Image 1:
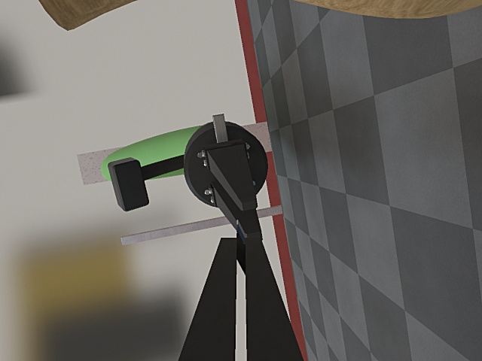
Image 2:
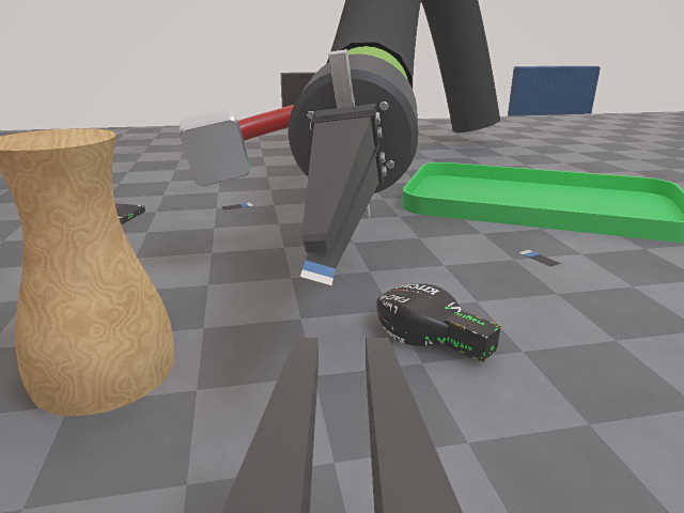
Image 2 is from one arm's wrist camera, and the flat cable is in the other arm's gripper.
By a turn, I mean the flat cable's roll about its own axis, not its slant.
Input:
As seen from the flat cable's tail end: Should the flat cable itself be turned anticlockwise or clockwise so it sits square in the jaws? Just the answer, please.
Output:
clockwise
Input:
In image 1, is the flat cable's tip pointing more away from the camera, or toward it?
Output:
away
